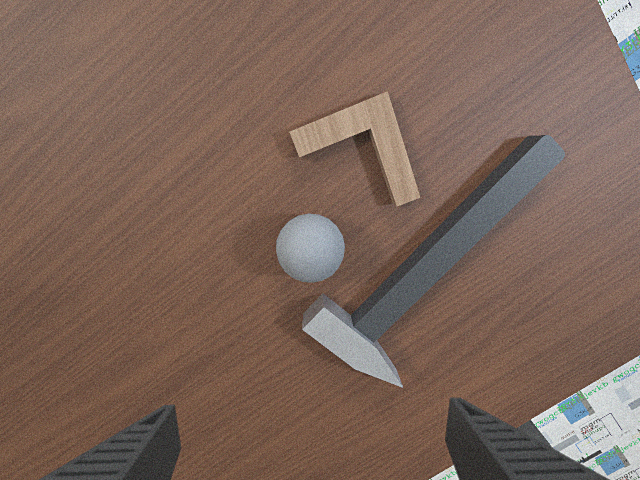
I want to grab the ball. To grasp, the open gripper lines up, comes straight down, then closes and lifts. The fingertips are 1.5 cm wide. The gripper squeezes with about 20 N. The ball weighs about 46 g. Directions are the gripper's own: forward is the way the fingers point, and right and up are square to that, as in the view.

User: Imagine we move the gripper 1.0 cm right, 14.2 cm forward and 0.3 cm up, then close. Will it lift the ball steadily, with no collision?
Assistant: No.
